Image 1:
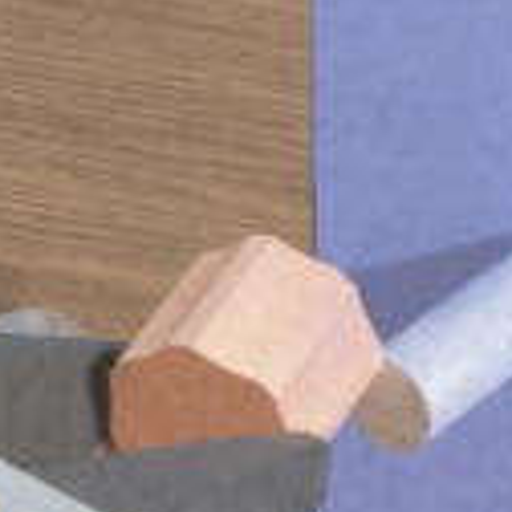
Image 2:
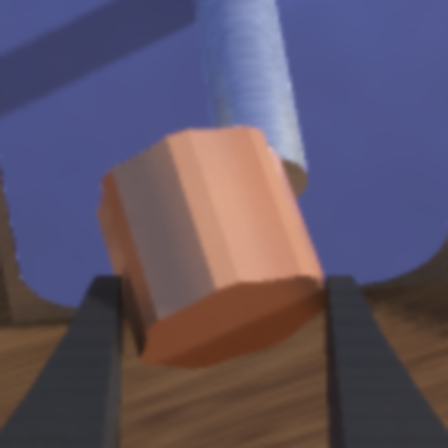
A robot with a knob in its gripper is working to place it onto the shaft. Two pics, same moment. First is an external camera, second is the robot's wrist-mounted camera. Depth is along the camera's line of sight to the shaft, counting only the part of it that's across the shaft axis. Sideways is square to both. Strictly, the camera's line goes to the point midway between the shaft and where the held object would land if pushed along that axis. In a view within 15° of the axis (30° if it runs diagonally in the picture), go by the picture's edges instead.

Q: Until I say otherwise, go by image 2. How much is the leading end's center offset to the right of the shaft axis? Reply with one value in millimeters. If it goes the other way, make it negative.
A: -7.1
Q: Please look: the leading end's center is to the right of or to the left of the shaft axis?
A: Left
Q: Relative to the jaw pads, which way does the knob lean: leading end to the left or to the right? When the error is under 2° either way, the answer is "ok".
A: Left
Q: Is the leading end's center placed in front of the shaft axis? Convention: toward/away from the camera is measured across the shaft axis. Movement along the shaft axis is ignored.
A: Yes
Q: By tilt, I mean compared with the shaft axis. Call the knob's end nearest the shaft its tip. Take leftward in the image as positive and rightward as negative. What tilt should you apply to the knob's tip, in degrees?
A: -10°
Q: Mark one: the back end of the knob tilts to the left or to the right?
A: right
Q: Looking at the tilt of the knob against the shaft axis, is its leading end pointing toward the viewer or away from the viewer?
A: Toward
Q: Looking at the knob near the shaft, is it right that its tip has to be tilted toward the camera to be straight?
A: No
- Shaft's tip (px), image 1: x=387, y=405
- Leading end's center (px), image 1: x=285, y=321
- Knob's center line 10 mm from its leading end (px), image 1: x=231, y=395
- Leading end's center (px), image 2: x=185, y=176
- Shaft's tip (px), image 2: x=264, y=184
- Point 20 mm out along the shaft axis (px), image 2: x=293, y=366
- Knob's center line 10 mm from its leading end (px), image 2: x=218, y=273
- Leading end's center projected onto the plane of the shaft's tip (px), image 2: x=182, y=147
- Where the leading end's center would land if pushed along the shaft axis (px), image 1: x=310, y=304
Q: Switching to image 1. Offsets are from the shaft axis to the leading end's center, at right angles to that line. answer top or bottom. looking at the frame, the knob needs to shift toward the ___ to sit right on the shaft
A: bottom
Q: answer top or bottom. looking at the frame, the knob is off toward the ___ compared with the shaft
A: top
